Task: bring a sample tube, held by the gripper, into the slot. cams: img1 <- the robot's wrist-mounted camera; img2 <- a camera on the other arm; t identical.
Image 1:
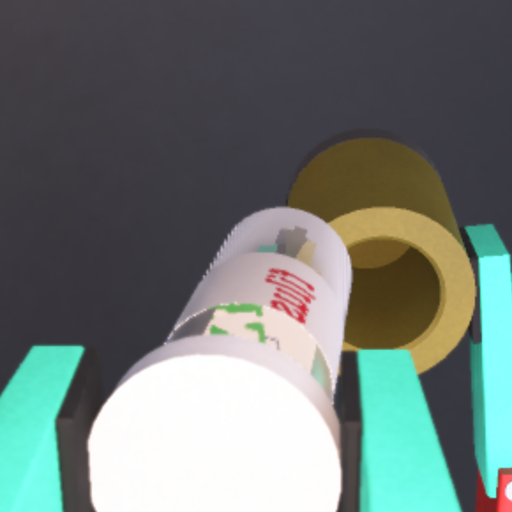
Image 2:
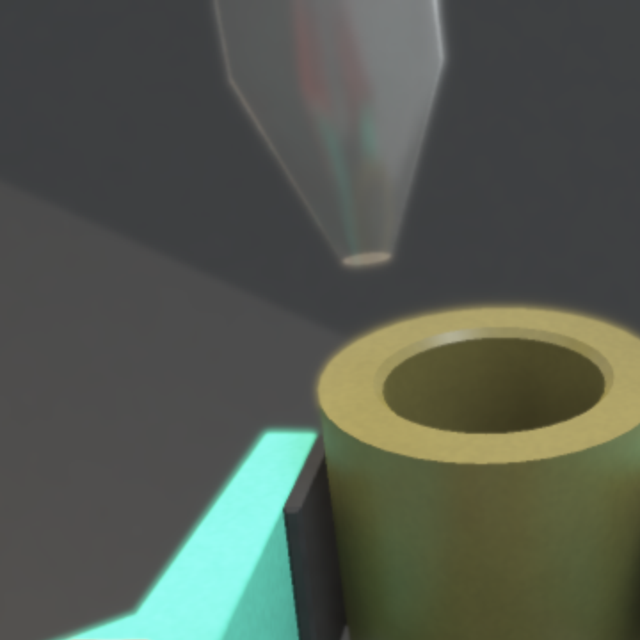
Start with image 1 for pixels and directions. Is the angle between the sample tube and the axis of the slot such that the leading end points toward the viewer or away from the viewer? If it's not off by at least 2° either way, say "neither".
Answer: Away
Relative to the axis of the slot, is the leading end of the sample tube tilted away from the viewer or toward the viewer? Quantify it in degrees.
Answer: 7° away
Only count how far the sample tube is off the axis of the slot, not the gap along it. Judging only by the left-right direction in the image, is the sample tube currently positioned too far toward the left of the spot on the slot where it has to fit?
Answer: Yes
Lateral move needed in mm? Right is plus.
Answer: 13 mm
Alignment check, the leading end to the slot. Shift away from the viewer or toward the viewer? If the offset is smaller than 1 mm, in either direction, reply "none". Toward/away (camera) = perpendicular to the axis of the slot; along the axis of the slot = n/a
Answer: Away
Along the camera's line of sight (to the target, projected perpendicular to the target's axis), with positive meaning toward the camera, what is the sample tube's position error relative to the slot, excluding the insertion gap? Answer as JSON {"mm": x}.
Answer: {"mm": 13}
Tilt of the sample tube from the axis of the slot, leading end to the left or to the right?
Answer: Right
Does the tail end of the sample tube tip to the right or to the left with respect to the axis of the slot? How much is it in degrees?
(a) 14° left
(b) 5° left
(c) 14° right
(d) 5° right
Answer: b
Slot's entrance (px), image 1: (380, 298)
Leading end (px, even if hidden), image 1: (294, 244)
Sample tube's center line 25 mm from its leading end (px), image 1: (278, 289)
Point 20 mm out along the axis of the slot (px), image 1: (388, 350)
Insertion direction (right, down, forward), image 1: [0.01, -0.46, 0.89]
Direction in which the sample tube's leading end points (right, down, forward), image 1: [0.10, -0.36, 0.93]
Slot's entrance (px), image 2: (494, 376)
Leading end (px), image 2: (366, 258)
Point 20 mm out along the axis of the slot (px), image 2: (484, 157)
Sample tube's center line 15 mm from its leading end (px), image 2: (342, 99)
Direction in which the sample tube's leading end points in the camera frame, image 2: [0.08, 0.91, 0.41]
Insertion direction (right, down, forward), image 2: [0.00, 0.86, 0.52]
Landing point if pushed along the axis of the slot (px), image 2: (372, 317)
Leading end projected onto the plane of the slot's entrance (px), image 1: (294, 230)
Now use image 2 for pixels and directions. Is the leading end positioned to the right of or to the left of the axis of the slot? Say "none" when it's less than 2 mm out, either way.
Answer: Left
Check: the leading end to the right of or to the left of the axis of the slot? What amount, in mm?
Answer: 11 mm left
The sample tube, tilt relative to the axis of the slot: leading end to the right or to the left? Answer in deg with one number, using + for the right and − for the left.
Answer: 4
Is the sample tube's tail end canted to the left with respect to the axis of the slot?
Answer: Yes
